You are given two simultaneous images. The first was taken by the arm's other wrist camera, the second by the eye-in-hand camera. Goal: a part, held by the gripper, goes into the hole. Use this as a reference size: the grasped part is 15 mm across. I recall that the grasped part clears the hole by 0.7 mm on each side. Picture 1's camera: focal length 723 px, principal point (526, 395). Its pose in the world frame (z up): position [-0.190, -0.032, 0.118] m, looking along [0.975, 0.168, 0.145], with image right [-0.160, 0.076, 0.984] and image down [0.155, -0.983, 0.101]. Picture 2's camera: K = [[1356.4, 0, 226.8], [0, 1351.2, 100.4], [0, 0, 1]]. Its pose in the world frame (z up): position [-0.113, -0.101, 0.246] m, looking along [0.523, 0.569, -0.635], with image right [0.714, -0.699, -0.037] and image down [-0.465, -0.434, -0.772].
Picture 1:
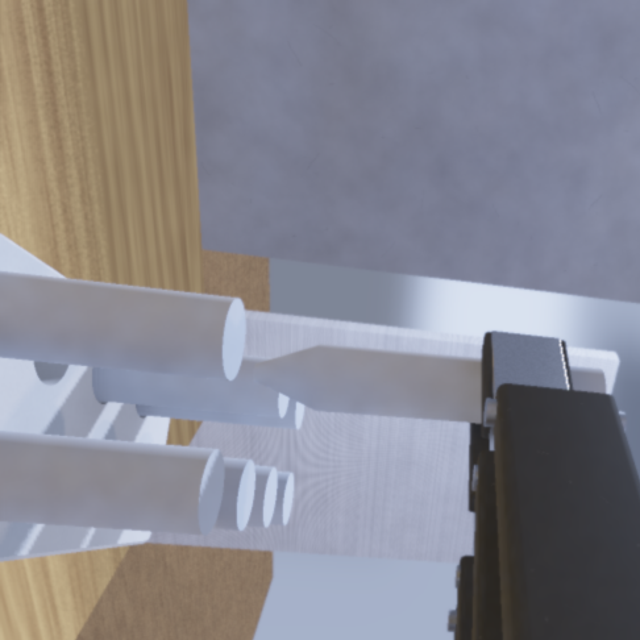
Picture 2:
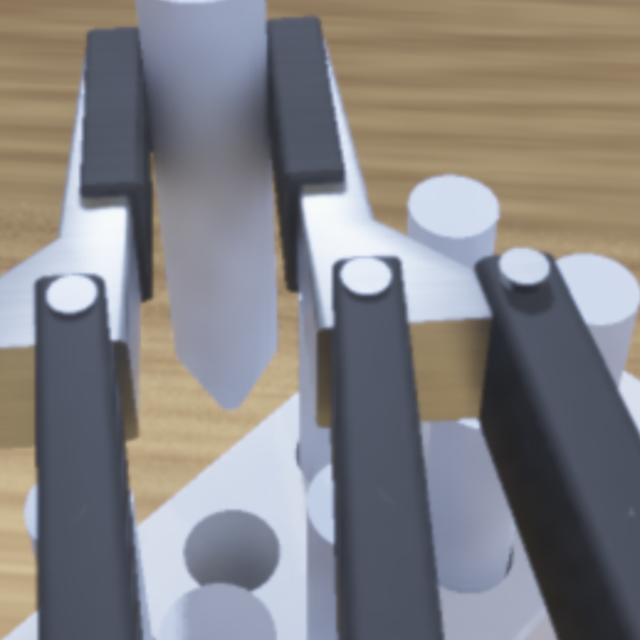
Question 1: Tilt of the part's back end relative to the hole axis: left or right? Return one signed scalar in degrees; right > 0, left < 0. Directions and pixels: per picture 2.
-0.6
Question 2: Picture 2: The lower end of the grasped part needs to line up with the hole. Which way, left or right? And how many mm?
1.2 mm left
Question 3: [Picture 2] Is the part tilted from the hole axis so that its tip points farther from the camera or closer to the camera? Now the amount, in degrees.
1.1 degrees closer
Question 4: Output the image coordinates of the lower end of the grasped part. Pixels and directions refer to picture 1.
(255, 372)
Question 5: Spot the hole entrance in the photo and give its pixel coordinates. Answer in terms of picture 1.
(54, 346)
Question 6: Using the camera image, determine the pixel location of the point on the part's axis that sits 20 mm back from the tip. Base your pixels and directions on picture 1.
(348, 379)
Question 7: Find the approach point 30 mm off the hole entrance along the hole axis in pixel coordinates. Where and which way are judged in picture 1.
(204, 362)
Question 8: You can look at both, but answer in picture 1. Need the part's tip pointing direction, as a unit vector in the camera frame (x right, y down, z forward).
[-0.98, -0.08, -0.15]
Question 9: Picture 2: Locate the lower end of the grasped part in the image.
(230, 400)
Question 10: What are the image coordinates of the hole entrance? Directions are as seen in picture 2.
(231, 551)
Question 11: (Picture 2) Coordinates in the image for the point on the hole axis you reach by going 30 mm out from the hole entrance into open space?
(225, 443)
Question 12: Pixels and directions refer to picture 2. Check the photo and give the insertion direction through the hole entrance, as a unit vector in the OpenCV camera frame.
[0.04, 0.77, 0.63]
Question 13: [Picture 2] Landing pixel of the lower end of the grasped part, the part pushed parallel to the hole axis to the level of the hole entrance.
(239, 551)
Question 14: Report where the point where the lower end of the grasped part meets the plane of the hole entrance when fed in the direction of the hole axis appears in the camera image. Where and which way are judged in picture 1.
(55, 351)
